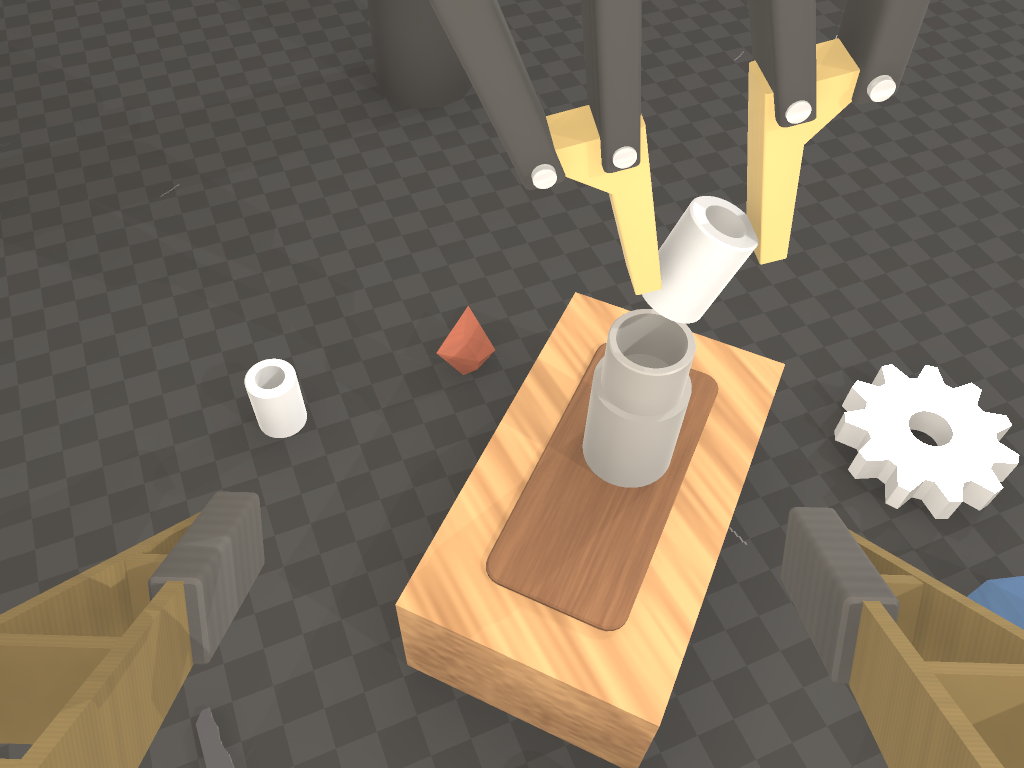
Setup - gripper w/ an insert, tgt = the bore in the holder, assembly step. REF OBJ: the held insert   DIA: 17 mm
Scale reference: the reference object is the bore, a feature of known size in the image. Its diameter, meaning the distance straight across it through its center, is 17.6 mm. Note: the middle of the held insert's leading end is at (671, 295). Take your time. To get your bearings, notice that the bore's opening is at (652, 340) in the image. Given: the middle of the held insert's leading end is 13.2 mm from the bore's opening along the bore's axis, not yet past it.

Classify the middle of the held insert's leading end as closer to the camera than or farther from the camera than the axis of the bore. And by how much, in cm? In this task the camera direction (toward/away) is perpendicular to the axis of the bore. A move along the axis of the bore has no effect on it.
Farther, 0.3 cm

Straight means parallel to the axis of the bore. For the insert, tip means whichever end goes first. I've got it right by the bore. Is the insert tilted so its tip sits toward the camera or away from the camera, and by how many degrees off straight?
Tip toward the camera, 8°
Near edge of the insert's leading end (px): (667, 318)
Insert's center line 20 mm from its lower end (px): (716, 234)
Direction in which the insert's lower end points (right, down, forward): [-0.36, 0.60, 0.71]
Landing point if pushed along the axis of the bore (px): (662, 333)
